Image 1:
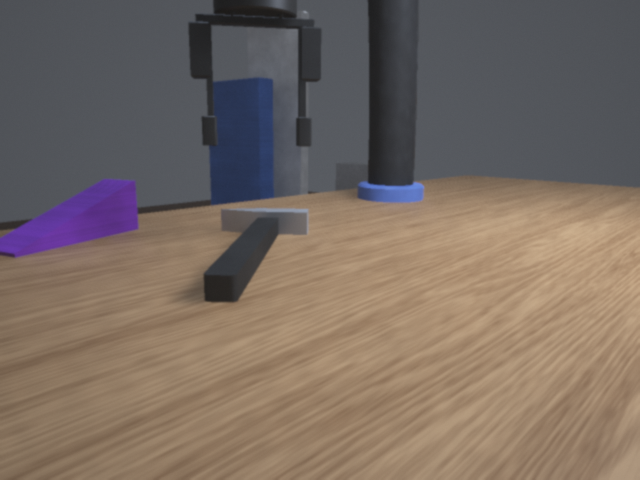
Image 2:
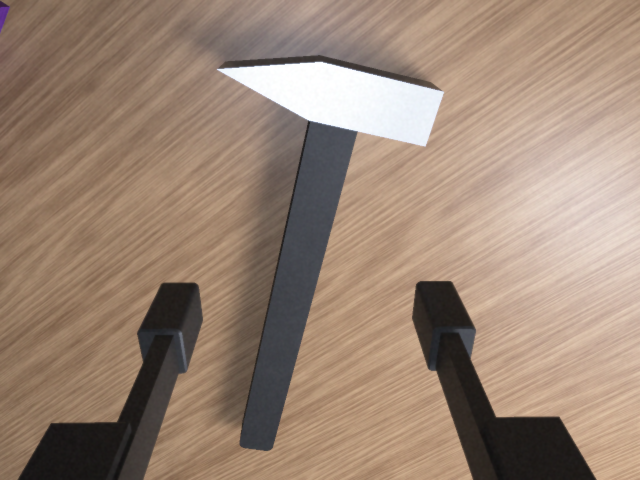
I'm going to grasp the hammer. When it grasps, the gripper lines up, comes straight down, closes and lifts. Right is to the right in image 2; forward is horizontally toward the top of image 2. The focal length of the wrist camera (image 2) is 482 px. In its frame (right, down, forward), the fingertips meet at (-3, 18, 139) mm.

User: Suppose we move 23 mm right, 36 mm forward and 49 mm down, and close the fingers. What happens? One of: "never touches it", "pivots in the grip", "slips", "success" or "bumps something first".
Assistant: never touches it
